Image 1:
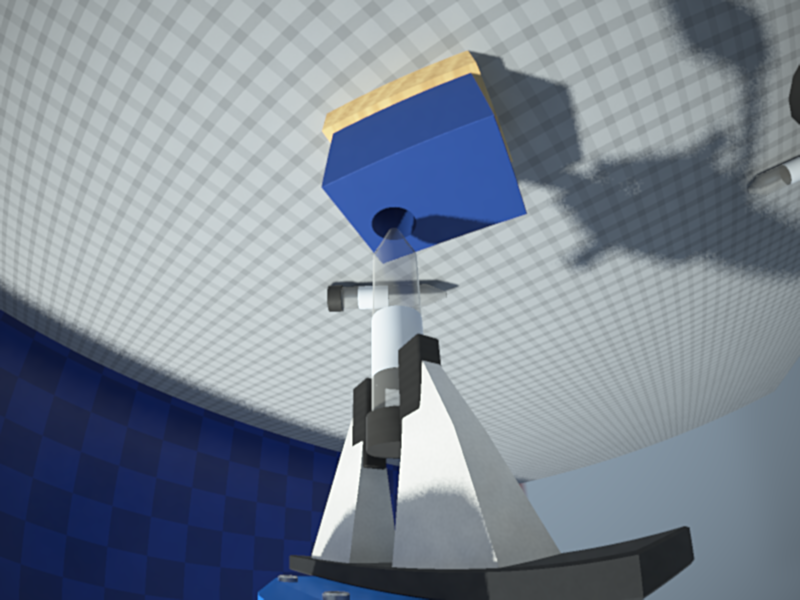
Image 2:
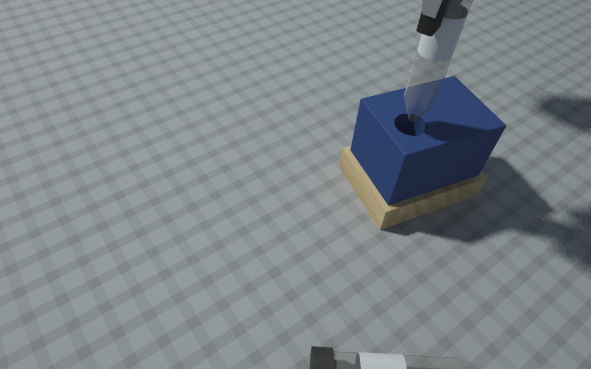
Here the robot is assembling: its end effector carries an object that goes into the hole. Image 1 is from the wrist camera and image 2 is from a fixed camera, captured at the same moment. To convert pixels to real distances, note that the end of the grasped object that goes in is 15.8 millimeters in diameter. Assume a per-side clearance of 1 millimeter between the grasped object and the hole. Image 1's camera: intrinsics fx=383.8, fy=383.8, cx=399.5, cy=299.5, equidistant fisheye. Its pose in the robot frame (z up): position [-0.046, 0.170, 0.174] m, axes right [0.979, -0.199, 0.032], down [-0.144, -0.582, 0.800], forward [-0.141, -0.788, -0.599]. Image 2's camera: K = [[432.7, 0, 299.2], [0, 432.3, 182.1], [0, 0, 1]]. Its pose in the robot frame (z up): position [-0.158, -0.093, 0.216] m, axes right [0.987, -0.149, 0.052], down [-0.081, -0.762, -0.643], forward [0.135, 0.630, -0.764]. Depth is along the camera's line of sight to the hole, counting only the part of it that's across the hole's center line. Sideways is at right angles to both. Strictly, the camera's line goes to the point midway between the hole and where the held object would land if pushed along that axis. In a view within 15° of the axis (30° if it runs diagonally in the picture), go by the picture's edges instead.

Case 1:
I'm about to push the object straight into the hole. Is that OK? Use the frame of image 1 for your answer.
Yes. It's lined up and straight, so push it straight in.
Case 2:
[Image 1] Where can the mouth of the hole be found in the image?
[393, 224]
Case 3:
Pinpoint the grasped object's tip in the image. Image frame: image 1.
[394, 231]
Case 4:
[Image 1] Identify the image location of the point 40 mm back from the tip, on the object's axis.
[397, 316]
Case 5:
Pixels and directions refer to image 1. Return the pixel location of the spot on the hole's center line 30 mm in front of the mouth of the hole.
[395, 282]
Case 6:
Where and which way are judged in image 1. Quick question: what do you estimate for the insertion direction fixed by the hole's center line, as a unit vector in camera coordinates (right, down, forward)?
[-0.03, -0.80, 0.60]
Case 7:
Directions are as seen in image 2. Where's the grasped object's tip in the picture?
[412, 119]
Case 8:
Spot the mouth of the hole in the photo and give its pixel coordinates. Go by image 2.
[410, 124]
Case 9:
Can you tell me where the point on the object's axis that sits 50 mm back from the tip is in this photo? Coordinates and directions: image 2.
[440, 34]
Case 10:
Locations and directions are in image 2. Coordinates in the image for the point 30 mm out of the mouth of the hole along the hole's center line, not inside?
[425, 78]
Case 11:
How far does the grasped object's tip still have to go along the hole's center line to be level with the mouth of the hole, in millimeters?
4 mm
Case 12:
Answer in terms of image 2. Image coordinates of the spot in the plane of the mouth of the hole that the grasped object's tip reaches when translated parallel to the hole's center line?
[410, 125]
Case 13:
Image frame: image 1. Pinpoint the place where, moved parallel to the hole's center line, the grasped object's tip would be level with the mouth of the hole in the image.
[394, 225]
